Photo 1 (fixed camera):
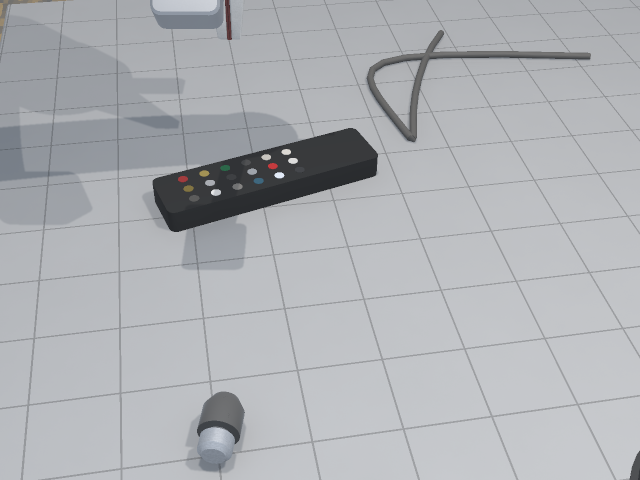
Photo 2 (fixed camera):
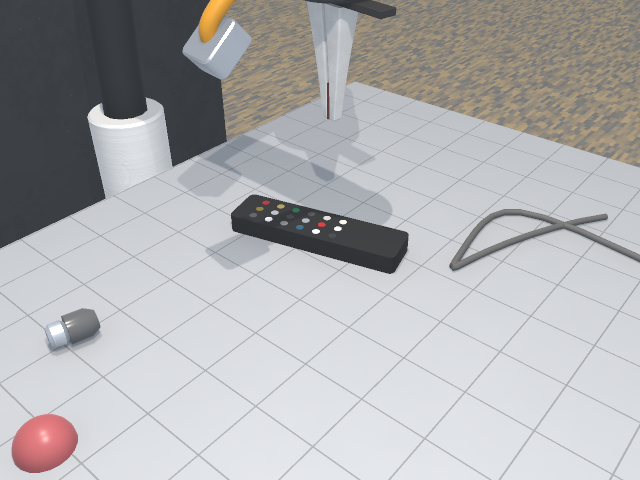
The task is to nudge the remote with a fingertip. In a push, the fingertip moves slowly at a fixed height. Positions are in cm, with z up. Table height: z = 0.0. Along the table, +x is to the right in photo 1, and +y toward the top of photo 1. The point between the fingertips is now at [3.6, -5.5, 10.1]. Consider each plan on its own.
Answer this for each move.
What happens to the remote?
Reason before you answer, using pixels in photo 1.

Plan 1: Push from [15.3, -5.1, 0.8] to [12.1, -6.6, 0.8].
Center of mass: [268, 177]
Path: [388, 145] to [347, 156]
The line of the push goes through the center of mass.
That leaves almost no lever to turn it.
Answer: It slides along with almost no turn.

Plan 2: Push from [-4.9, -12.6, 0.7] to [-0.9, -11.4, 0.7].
Center of mass: [268, 177]
Path: [108, 205] to [167, 195]
The line of the push goes through the center of mass.
That leaves almost no lever to turn it.
Answer: It slides along with almost no turn.

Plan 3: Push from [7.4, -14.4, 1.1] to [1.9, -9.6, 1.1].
Center of mass: [268, 177]
Path: [282, 218] to [208, 175]
Looking along the push, its line passes 3.0 cm left of the center of mass.
Pushing on the left turns it clockwise.
Answer: It slides, and turns clockwise by about 30° (seen from above).

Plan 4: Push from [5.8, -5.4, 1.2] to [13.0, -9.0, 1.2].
Center of mass: [268, 177]
Path: [265, 142] to [361, 171]
Looking along the push, its line passes 3.4 cm left of the center of mass.
Pushing on the left turns it clockwise.
Answer: It slides, and turns clockwise by about 30° (seen from above).

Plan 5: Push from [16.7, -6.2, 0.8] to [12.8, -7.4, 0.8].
Center of mass: [268, 177]
Path: [408, 154] to [358, 162]
The line of the push goes through the center of mass.
That leaves almost no lever to turn it.
Answer: It slides along with almost no turn.
